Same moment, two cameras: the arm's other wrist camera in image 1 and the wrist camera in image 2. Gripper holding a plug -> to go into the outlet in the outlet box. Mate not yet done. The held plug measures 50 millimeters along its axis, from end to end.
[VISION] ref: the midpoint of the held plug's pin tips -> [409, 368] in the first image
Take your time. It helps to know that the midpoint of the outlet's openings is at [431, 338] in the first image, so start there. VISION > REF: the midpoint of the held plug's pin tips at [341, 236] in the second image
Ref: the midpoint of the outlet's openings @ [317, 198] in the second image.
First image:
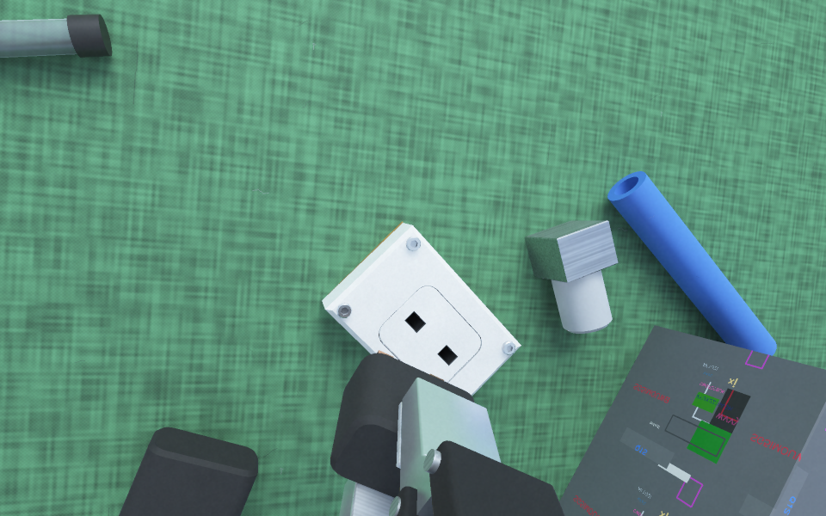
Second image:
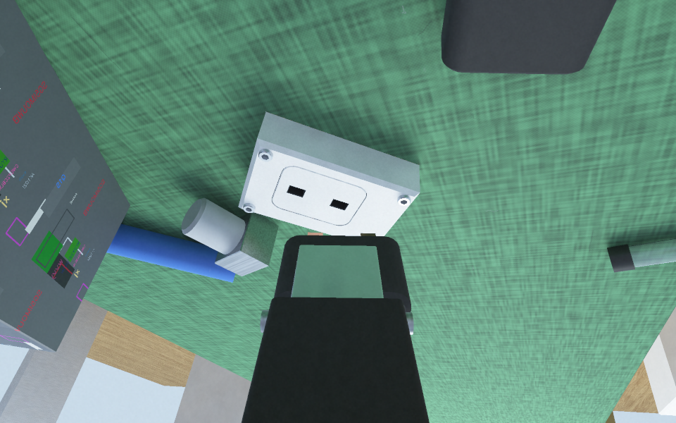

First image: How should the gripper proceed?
Swing the plug's rear end 13.7° to the right and 15.9° toward the top of the picture, pivoting on its tip. Turn it 20.5° clockwise, as seen from its rear end. Move the plug 17 mm to the right and 2 mm toward the top of the picture. Then guide it straight in.

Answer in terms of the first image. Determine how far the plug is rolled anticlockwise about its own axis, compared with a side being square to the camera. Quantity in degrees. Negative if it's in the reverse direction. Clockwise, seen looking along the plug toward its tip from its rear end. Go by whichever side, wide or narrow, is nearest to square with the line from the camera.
-28.2
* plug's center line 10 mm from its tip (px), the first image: [409, 384]
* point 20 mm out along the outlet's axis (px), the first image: [445, 352]
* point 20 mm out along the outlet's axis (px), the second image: [312, 231]
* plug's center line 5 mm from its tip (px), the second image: [341, 243]
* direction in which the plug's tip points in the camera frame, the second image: [0.01, -0.51, 0.86]
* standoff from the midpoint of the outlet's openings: 28 mm
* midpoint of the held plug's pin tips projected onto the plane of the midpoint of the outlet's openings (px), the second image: [347, 186]
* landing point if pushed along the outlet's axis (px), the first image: [394, 346]

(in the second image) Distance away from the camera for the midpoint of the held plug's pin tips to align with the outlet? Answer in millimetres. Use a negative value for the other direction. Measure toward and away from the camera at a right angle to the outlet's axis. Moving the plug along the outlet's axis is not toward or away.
+11

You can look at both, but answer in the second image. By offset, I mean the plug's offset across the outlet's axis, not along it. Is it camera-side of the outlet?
Yes.
